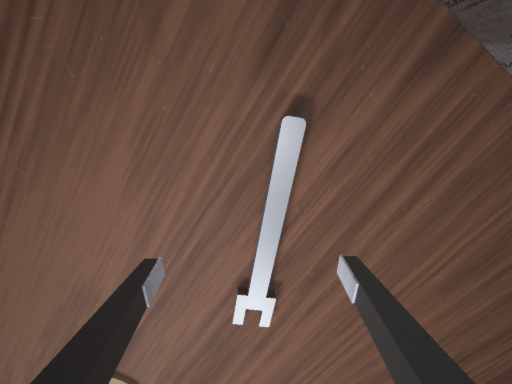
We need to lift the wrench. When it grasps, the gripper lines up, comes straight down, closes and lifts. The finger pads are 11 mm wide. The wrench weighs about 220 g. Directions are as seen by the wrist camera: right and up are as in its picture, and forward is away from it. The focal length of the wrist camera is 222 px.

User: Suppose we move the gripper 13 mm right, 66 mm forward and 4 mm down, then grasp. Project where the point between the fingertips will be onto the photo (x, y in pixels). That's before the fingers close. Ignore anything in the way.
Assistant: (270, 242)

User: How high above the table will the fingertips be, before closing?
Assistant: 5 mm

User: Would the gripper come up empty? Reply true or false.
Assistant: false
